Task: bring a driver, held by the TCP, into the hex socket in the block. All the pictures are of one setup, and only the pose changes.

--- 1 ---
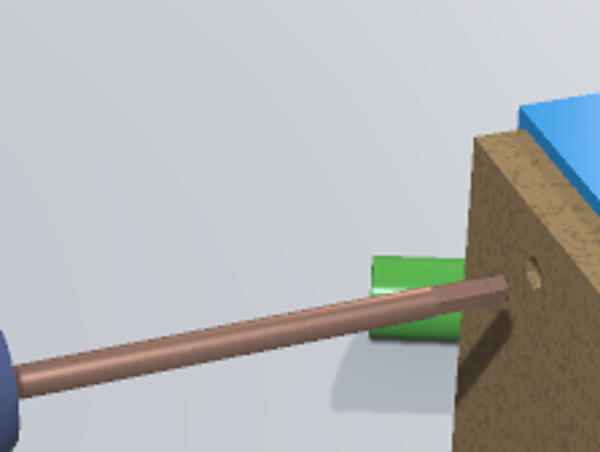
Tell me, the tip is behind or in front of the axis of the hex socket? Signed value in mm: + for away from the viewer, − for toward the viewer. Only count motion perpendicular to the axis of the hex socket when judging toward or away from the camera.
-1
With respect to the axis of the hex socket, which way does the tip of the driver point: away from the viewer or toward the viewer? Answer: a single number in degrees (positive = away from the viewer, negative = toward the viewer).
0
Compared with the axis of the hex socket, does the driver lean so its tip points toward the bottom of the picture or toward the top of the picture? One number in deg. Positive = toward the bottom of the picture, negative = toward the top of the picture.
0
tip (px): (504, 287)
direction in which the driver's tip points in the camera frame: [0.90, -0.12, 0.41]

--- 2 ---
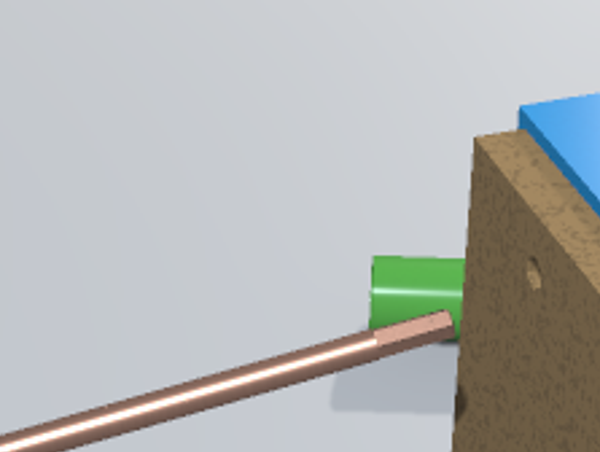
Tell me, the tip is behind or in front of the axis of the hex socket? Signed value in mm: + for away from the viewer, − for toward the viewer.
3
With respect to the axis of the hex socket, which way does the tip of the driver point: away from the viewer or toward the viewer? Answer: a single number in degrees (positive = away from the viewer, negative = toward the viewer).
-11
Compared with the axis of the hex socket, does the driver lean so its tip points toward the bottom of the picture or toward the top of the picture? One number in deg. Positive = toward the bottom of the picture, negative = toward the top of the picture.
-5
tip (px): (451, 322)
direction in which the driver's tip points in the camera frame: [0.94, -0.24, 0.24]

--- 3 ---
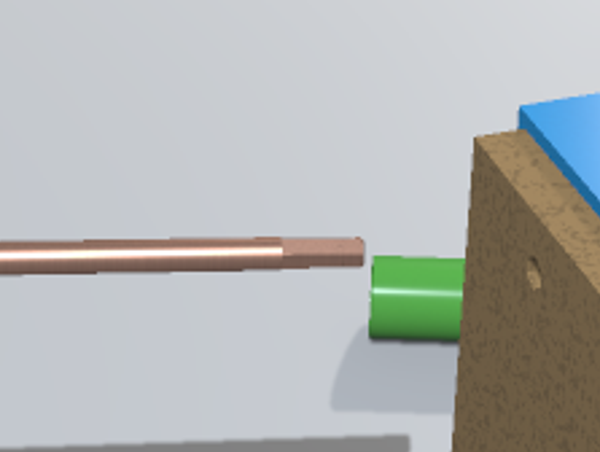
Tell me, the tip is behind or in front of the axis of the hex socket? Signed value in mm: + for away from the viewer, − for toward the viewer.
-4
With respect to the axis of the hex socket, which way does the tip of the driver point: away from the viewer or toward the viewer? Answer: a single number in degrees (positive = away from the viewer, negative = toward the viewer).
-12
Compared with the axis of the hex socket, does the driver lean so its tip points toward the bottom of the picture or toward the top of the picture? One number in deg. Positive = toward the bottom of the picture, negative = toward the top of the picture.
10
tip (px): (363, 252)
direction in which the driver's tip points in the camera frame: [0.98, 0.01, 0.19]

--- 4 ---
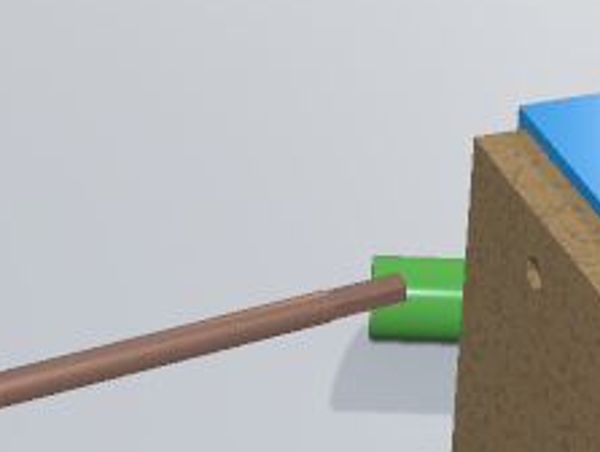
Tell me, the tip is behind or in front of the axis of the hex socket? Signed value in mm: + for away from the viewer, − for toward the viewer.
-5
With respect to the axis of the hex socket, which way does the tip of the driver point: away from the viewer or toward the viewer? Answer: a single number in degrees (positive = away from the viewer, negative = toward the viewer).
5
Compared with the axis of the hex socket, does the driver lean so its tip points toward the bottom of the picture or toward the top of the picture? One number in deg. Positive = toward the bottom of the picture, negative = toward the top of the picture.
-3
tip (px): (400, 287)
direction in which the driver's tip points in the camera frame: [0.85, -0.16, 0.50]

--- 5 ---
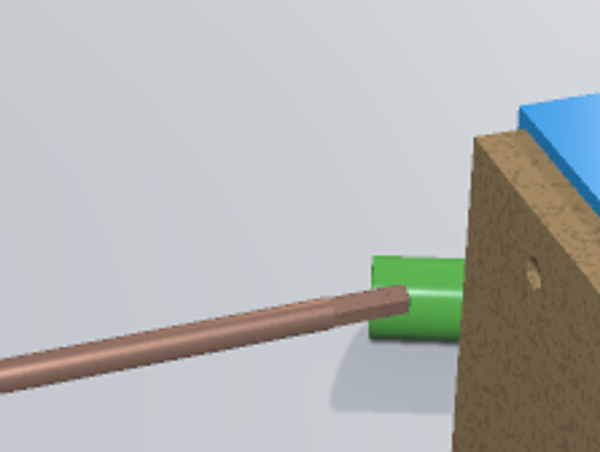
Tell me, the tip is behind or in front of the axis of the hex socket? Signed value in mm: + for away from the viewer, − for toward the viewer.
0
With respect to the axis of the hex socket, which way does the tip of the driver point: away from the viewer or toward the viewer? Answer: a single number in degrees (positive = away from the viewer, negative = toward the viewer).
0
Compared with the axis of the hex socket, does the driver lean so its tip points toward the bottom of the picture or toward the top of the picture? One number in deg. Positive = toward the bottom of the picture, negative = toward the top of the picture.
0
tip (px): (405, 298)
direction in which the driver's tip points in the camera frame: [0.90, -0.12, 0.41]

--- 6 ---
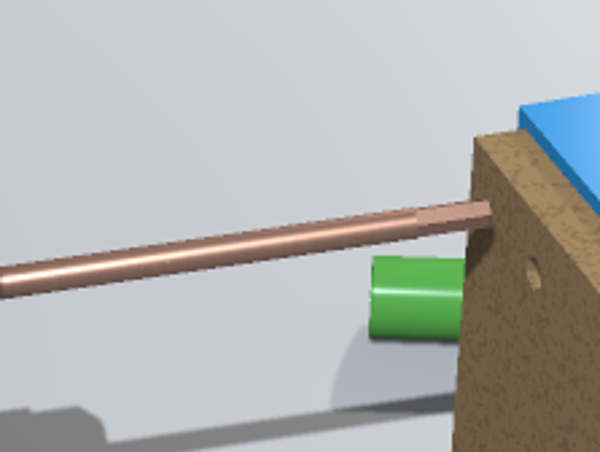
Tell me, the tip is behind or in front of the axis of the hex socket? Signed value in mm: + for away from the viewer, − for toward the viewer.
6
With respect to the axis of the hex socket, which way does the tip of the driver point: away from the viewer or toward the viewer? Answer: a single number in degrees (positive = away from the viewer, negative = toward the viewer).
-8
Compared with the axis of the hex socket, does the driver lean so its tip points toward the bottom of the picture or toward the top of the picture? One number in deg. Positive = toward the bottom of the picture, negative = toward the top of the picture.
2
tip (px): (489, 212)
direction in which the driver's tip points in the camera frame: [0.95, -0.11, 0.28]

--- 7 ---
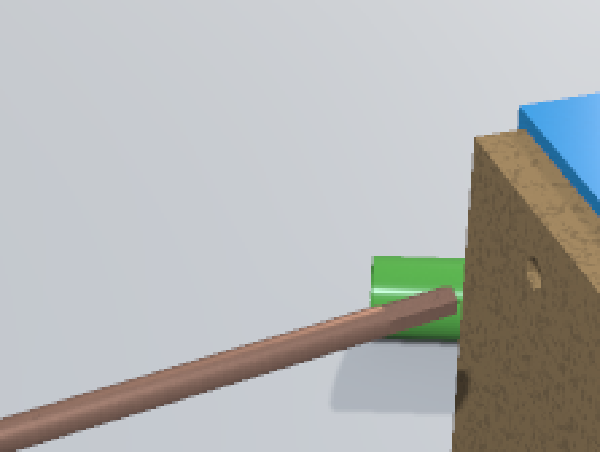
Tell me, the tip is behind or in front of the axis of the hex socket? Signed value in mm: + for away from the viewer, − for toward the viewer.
-1
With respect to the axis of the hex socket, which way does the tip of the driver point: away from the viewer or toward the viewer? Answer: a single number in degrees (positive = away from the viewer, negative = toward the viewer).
7
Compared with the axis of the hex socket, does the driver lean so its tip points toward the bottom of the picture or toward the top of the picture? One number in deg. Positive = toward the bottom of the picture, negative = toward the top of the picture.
-5
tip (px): (451, 299)
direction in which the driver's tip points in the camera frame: [0.83, -0.18, 0.53]
